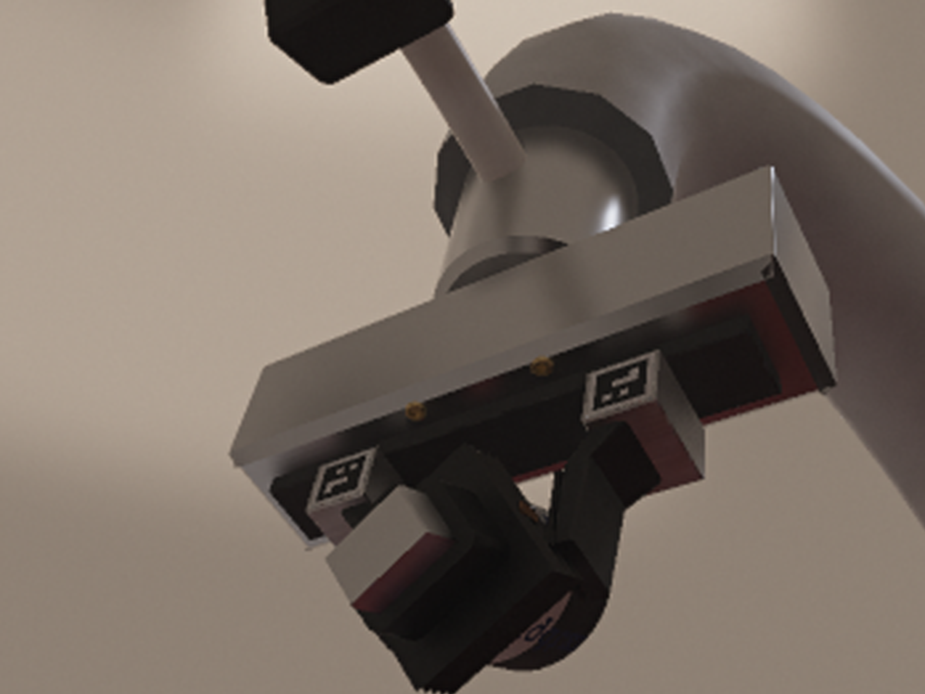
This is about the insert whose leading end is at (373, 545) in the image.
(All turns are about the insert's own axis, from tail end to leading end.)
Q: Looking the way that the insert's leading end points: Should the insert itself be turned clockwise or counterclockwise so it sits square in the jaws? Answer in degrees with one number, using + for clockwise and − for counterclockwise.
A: -26

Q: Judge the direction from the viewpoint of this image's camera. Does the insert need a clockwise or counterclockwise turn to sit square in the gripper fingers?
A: clockwise

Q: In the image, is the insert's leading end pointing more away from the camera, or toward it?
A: toward
